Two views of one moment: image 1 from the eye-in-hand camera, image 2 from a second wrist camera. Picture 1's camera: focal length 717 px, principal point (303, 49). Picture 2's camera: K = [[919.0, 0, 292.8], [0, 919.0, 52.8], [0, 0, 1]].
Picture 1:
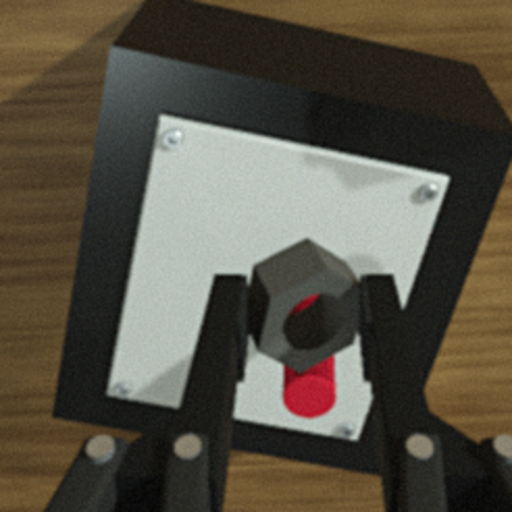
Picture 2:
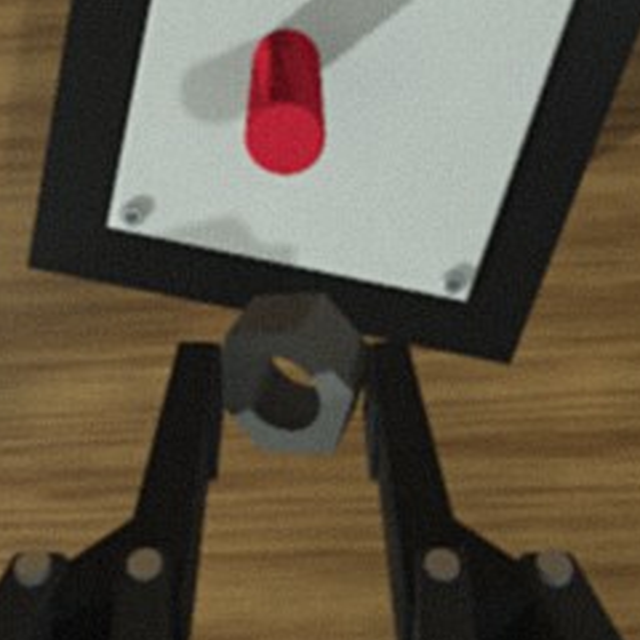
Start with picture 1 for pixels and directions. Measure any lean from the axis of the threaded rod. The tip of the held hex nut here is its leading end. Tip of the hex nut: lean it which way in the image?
Right
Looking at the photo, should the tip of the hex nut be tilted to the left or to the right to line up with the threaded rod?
To the right.
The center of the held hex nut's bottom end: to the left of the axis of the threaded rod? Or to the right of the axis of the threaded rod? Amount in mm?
Left, 4.2 mm
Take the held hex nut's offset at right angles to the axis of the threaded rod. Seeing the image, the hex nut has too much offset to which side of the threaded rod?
The left
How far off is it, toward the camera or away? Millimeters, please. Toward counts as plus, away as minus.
+43.0 mm
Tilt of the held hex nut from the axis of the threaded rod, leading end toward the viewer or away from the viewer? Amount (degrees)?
Toward, 0.7°
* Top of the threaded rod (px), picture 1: (309, 398)
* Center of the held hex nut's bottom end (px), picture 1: (294, 287)
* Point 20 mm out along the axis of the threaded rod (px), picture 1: (309, 461)
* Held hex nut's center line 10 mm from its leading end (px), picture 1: (308, 312)
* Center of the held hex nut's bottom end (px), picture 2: (305, 350)
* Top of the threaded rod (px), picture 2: (285, 140)
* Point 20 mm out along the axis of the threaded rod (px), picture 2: (284, 191)
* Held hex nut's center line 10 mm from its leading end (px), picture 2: (286, 382)
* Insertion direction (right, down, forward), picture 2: [0.00, -0.34, 0.94]
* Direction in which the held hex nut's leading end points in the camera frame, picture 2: [0.37, -0.30, 0.88]
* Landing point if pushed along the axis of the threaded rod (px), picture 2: (305, 331)
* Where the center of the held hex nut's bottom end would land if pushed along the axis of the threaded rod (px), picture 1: (294, 272)
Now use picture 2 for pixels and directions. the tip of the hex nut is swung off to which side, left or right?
right
